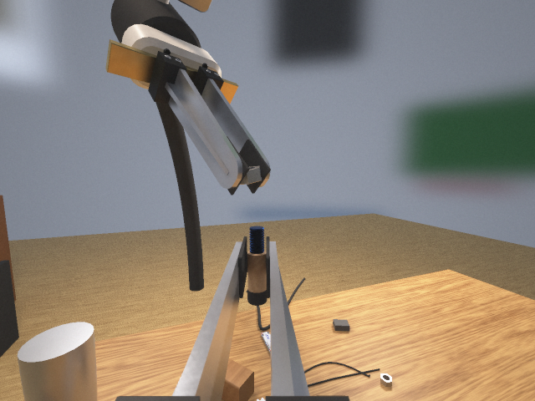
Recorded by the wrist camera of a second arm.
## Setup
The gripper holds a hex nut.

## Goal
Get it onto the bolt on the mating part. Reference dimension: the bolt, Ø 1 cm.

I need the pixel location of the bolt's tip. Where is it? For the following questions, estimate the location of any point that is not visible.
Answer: (256, 227)
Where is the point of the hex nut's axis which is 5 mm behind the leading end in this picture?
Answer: (248, 174)
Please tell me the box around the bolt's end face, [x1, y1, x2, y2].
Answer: [249, 226, 264, 229]
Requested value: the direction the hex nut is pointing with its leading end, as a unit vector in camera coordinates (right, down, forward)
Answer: [0.17, 0.95, 0.27]
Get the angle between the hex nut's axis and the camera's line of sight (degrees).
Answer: 80 deg
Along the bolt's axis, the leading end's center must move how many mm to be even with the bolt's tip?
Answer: 29.7 mm
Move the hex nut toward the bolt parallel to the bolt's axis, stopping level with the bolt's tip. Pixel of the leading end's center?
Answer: (250, 225)
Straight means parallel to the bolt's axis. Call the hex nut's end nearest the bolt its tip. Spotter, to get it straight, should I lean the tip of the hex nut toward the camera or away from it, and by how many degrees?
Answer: Toward the camera, 10°
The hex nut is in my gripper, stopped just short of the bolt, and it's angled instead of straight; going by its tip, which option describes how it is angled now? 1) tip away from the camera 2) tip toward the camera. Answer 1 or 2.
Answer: 1
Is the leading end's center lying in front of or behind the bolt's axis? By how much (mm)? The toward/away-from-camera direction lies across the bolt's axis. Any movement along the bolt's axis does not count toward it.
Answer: Can't tell exactly from this view: probably between 4.0 mm in front and 10.0 mm behind. A closer look or another angle would help.
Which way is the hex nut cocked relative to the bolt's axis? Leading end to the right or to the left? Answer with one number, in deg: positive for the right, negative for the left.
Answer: 10
